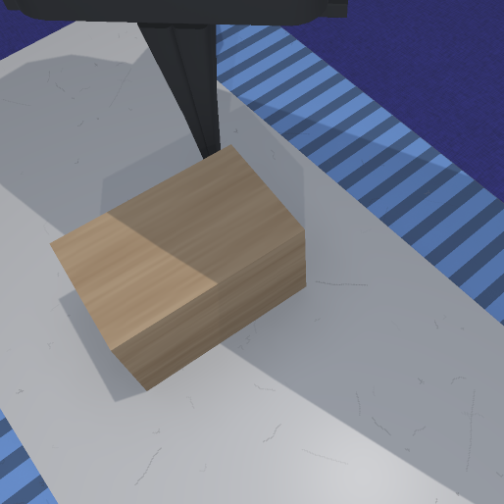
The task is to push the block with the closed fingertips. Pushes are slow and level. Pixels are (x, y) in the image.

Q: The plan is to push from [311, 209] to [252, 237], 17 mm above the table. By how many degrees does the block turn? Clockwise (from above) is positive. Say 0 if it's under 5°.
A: 0
